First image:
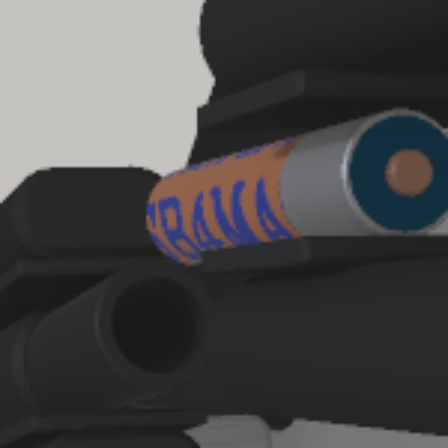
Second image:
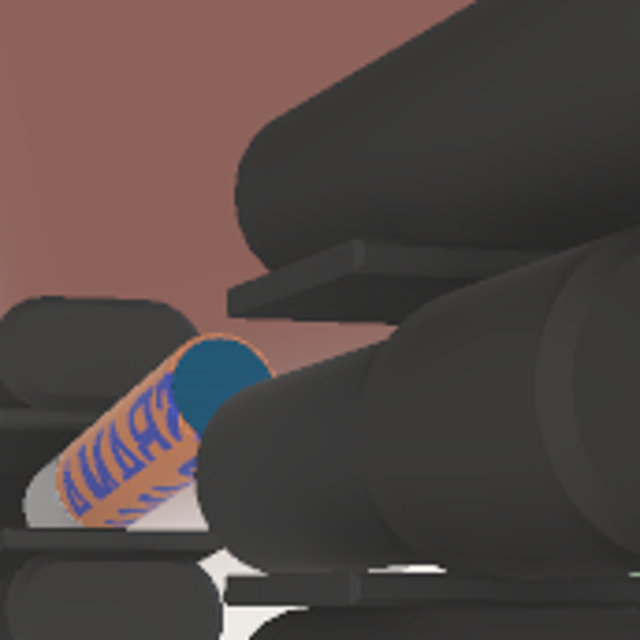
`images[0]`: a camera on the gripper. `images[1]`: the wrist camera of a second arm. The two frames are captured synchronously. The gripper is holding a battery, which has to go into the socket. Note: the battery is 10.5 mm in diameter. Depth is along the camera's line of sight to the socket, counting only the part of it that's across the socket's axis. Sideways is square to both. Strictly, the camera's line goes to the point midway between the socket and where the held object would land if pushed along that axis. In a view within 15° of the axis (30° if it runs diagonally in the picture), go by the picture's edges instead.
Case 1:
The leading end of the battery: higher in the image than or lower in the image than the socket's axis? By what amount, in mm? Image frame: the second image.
8 mm higher
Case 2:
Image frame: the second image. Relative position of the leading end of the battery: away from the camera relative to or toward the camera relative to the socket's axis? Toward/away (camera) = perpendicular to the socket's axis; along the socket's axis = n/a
Away
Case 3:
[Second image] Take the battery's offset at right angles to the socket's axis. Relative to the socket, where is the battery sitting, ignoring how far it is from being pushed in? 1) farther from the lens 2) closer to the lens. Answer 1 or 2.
1
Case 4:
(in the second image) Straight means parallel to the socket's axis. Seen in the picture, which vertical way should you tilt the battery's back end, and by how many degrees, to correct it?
Up, 9°
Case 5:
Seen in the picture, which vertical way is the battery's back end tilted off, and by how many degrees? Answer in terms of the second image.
Down, 9°
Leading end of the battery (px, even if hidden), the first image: (190, 216)
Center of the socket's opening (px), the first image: (158, 324)
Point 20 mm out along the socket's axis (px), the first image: (228, 291)
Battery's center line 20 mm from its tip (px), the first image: (272, 199)
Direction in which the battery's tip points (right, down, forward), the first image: [-0.19, 0.01, 0.98]
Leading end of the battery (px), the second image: (223, 389)
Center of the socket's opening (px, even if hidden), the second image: (285, 477)
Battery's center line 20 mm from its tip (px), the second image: (144, 450)
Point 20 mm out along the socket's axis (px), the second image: (189, 497)
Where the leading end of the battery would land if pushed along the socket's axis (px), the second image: (304, 361)
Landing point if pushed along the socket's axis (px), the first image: (138, 248)
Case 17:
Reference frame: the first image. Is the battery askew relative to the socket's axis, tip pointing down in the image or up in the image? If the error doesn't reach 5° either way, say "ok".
Up
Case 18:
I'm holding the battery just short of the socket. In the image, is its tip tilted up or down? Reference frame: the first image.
Up
